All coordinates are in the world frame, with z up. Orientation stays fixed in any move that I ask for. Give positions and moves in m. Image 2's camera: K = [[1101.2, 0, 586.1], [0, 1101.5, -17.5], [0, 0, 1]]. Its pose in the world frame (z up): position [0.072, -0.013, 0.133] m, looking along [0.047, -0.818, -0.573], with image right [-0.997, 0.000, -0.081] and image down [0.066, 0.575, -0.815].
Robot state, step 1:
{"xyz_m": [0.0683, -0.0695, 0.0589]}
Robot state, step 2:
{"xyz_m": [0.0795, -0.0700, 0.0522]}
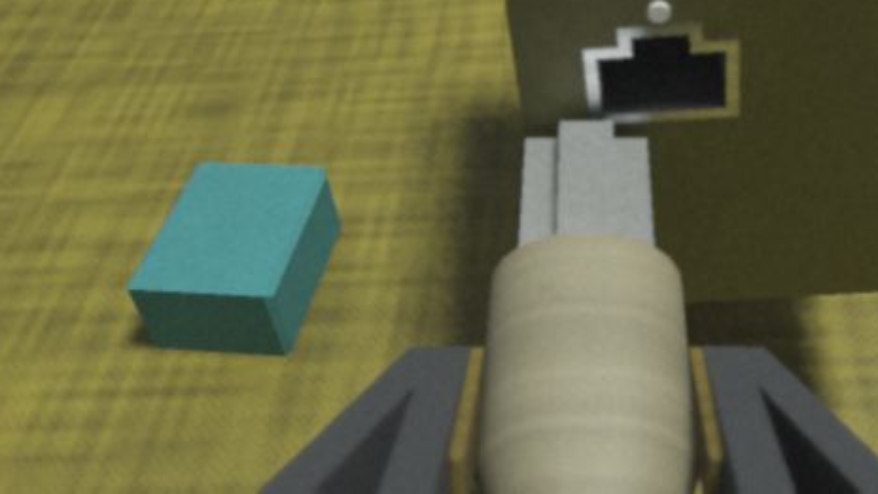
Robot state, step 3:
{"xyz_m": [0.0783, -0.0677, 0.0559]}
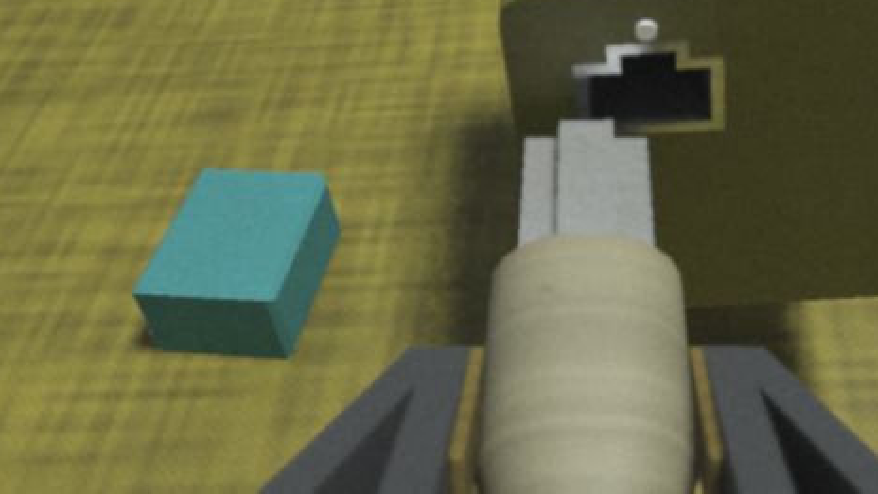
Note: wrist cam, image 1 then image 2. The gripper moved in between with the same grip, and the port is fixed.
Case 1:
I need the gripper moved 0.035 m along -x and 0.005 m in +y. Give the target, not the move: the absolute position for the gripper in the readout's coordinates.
[0.0433, -0.0627, 0.0559]
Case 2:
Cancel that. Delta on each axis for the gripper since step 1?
[0.0100, 0.0018, -0.0030]
